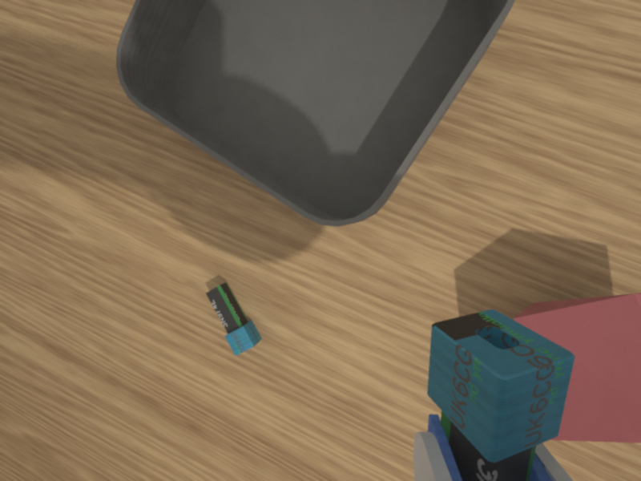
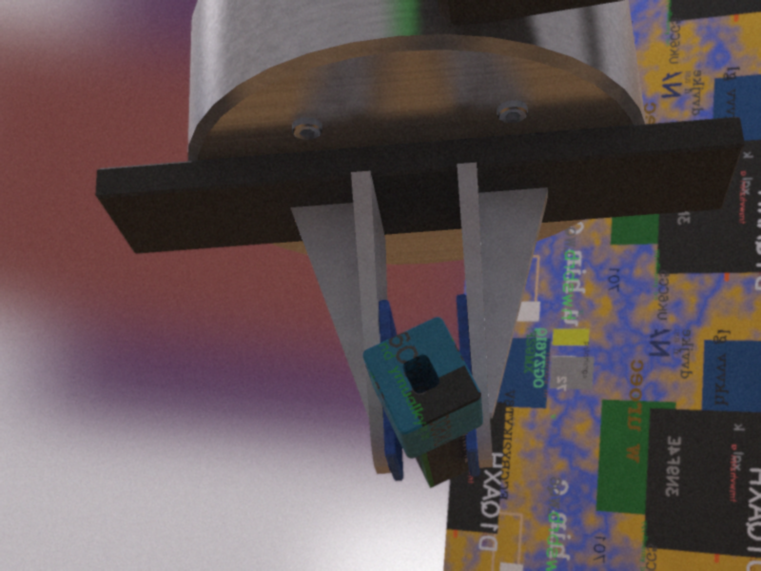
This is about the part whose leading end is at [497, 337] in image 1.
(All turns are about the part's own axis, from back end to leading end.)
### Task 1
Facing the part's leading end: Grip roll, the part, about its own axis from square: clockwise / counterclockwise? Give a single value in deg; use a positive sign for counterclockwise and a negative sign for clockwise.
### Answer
22
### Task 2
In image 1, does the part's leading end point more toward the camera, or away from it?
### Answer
toward
